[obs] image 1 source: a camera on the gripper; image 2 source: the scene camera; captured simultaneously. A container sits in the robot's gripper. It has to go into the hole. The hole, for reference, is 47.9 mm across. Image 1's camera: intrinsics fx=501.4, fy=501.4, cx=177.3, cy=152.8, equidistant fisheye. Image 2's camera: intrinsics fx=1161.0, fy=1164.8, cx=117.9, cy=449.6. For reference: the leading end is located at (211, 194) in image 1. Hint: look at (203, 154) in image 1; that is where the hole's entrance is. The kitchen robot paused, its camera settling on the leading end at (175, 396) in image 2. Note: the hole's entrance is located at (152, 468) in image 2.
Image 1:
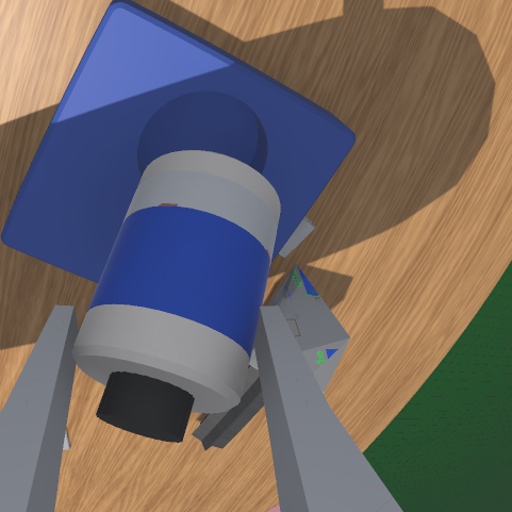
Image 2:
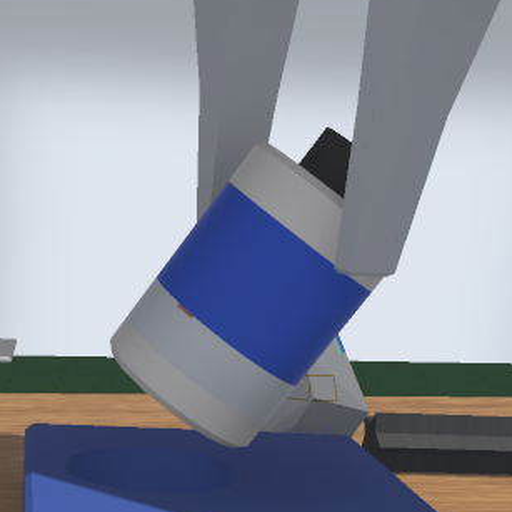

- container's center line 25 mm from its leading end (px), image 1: (192, 258)
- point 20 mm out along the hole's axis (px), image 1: (212, 178)
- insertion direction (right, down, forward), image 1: [-0.10, -0.39, 0.92]
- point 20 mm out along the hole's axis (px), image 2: (156, 396)
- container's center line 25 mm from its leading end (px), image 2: (232, 323)
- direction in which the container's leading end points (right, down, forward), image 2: [-0.59, 0.76, 0.25]
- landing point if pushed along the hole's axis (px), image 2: (170, 466)
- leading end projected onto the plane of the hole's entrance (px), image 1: (202, 170)
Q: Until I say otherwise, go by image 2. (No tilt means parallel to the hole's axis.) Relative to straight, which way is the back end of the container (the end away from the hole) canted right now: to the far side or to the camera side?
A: Camera side
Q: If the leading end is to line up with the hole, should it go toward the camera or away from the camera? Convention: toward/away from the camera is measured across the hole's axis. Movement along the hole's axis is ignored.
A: toward
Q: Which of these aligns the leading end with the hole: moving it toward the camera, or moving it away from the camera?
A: toward
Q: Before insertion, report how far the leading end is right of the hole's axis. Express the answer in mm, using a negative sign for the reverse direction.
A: 5.0
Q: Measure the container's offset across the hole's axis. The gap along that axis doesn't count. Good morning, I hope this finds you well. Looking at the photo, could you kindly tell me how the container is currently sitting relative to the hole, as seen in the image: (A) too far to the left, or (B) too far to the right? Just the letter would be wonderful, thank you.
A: B
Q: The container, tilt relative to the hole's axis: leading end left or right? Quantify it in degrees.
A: 33° left
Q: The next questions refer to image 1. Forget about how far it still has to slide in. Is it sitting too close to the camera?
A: No
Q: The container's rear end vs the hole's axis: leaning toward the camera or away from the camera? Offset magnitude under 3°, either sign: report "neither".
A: away
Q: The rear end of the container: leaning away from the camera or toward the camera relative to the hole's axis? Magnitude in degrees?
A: 19° away
